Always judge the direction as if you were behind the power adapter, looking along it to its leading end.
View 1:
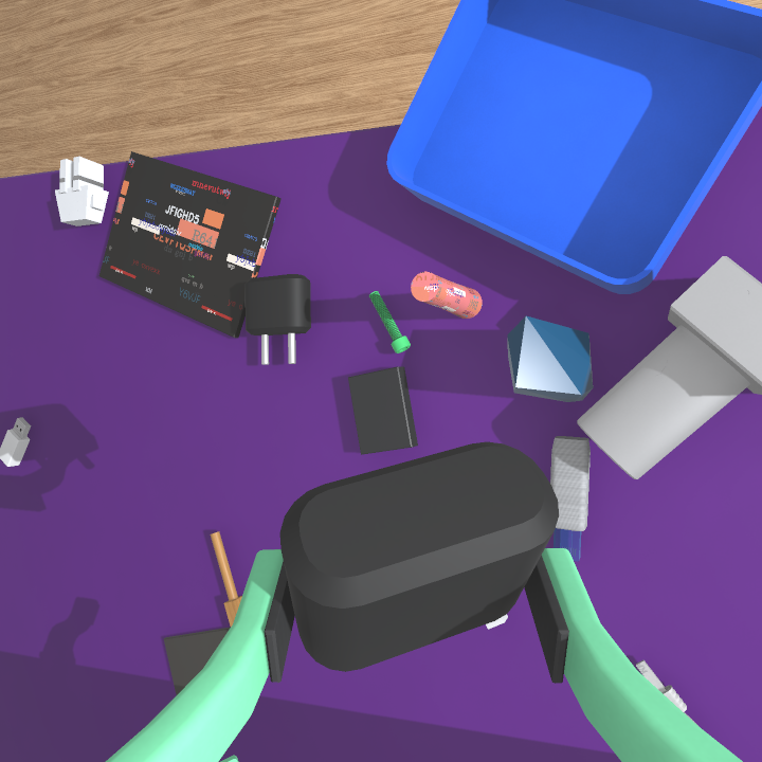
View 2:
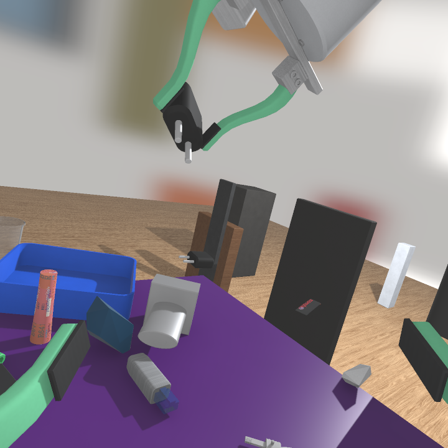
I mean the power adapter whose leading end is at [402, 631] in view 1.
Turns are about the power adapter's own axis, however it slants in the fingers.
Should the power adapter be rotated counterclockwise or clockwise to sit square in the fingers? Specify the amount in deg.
clockwise, 20 degrees
